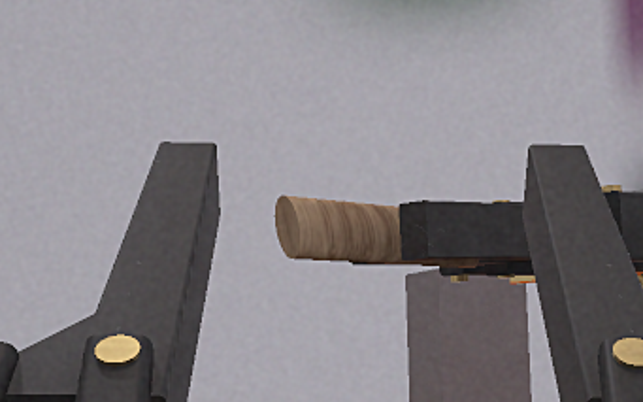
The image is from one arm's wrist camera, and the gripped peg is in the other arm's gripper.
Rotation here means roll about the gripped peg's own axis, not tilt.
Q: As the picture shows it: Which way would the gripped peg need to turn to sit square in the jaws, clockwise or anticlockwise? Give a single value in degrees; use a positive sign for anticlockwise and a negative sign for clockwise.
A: -17

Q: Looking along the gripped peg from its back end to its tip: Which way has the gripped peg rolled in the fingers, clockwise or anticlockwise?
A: clockwise

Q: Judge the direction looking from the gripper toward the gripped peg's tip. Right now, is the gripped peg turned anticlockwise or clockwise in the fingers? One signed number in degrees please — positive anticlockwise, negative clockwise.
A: -17

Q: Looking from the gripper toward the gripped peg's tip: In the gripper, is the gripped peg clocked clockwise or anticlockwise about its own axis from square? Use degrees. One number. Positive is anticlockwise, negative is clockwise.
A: -17
